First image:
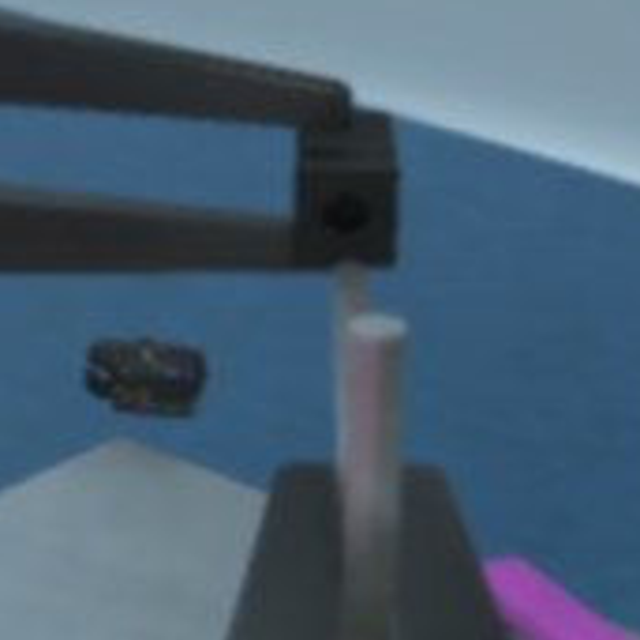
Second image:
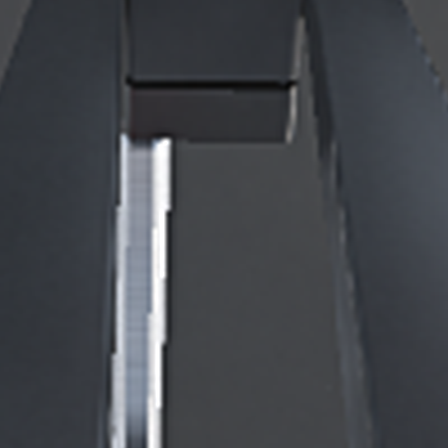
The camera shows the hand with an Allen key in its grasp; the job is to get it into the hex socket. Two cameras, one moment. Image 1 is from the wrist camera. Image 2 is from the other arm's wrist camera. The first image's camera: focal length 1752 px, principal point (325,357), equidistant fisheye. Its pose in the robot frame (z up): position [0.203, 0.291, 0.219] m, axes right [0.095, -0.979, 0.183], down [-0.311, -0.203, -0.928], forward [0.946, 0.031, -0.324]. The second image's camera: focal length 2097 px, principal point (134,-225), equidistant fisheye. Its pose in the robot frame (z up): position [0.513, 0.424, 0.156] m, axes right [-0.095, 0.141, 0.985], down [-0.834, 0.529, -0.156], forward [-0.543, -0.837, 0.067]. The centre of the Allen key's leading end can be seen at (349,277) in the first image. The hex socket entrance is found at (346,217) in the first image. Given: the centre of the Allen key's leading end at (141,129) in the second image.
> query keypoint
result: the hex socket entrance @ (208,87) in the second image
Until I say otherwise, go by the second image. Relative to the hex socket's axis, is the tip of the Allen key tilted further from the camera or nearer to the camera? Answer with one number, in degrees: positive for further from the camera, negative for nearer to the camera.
0.0
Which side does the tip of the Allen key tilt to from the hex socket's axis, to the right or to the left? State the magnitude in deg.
0.1 deg right
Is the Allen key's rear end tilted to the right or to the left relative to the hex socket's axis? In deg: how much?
0.1 deg left
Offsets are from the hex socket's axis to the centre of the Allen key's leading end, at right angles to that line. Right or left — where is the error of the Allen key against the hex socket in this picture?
Left
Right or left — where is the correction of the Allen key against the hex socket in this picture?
Right
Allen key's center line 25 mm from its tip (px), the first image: (353,369)
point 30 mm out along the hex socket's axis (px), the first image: (351,319)
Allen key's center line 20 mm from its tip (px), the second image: (139,276)
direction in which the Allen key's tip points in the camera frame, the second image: [0.01, -0.78, -0.63]
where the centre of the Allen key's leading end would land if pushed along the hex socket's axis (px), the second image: (142,83)
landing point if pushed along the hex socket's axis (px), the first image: (348,260)
